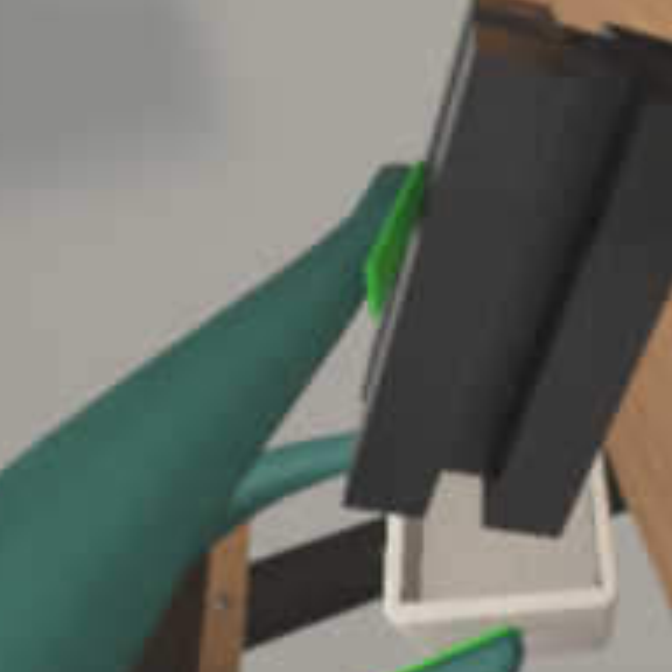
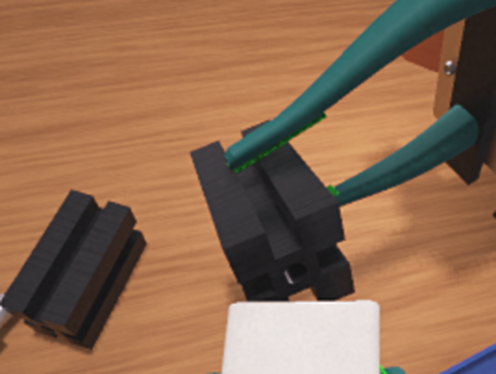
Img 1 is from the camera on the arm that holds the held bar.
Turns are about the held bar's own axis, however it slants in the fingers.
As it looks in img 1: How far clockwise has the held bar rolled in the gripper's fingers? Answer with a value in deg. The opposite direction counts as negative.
-5
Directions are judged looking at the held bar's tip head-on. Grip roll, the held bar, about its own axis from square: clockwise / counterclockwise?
Clockwise
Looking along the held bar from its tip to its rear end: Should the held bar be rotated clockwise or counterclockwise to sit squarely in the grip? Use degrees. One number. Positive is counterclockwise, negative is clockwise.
+5
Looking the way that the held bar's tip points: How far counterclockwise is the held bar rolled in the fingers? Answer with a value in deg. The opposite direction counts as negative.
+5
